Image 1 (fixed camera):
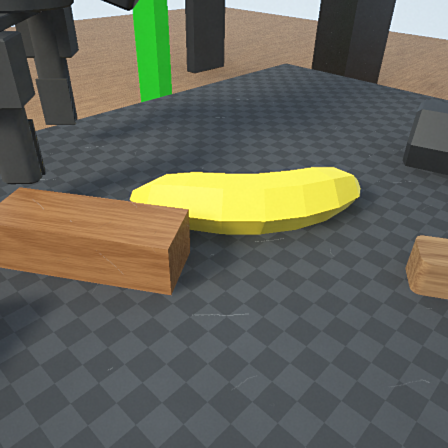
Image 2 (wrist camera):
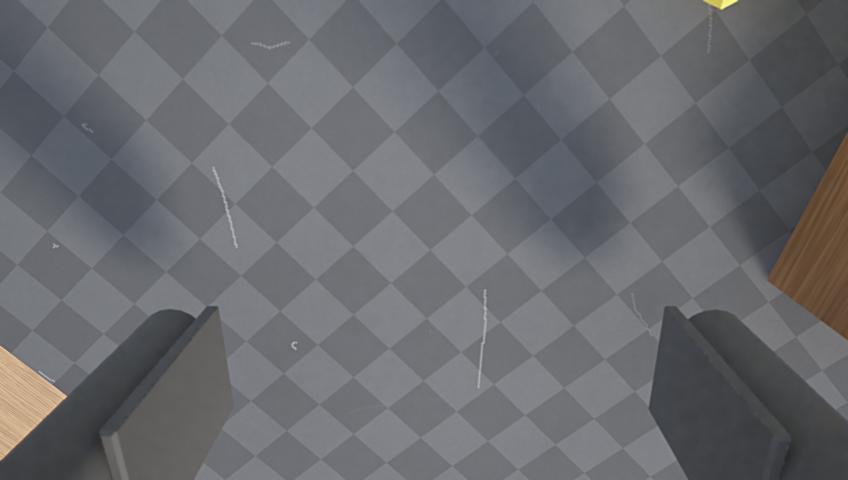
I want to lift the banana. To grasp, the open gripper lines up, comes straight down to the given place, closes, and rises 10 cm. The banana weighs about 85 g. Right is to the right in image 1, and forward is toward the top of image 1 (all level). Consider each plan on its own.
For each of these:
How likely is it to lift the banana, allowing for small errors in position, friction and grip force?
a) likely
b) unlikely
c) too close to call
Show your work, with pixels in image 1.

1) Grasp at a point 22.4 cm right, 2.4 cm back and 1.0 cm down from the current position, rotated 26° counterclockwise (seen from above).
Open fingertips: [337, 158] and [431, 211]
Their height above the table: 1.0 cm
Way in: clear.
Between the pads: nothing. They close 0.1 cm to the side of it.
Answer: b

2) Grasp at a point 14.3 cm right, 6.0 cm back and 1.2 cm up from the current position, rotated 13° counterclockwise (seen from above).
Open fingertips: [239, 147] and [295, 214]
Their height above the table: 3.2 cm
Way in: clear.
Between the pads: nothing. They close 0.2 cm short of it.
Answer: b
